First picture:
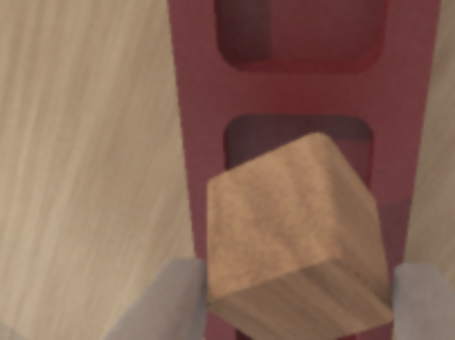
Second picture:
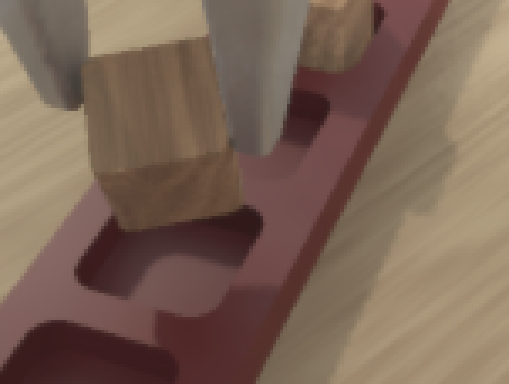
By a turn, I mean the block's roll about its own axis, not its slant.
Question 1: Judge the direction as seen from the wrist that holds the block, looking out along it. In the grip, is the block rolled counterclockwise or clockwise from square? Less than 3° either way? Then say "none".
counterclockwise

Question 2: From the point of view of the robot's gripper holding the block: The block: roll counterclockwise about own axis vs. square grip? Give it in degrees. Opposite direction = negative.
29.3

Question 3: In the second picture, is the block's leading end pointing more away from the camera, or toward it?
away

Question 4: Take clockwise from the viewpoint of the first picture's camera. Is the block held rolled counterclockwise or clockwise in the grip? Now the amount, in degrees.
29.3° counterclockwise
